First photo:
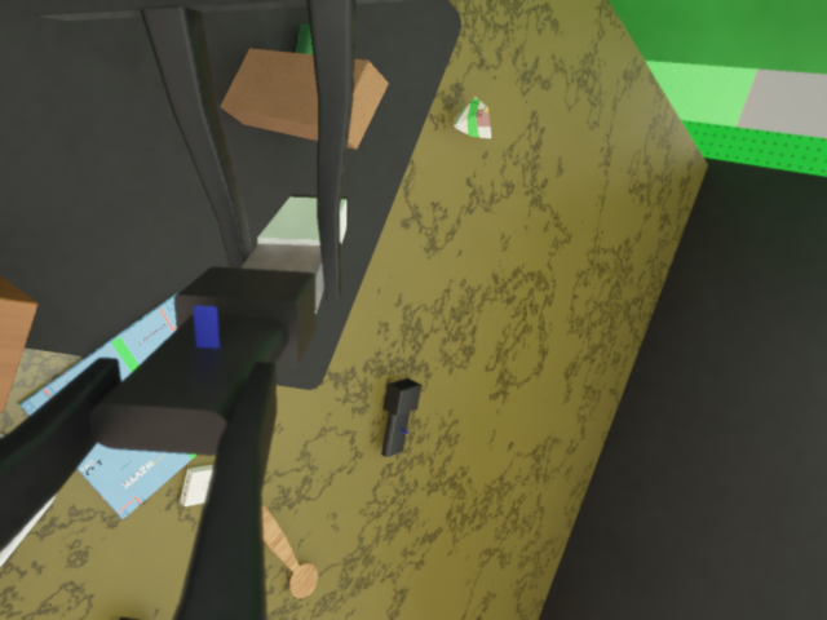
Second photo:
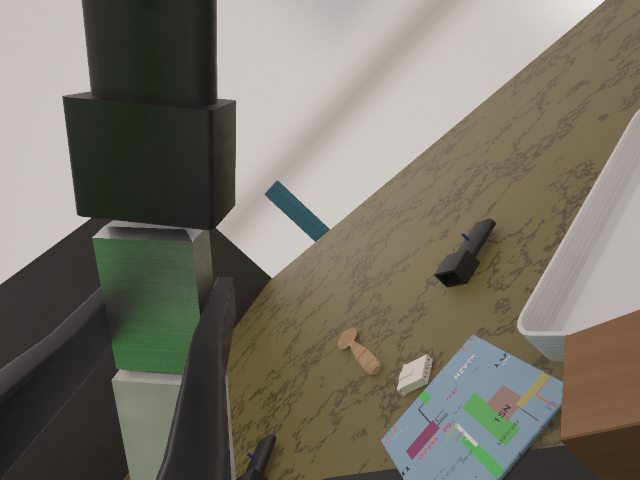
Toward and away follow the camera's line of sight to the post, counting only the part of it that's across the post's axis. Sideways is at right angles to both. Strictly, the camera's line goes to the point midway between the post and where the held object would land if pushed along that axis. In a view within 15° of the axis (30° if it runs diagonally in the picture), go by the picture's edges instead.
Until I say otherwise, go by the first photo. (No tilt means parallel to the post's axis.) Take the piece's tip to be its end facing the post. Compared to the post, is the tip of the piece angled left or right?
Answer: Right.
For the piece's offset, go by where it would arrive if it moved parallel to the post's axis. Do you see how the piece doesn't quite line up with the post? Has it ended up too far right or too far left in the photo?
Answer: It's ended up too far left.
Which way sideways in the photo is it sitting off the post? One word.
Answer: left
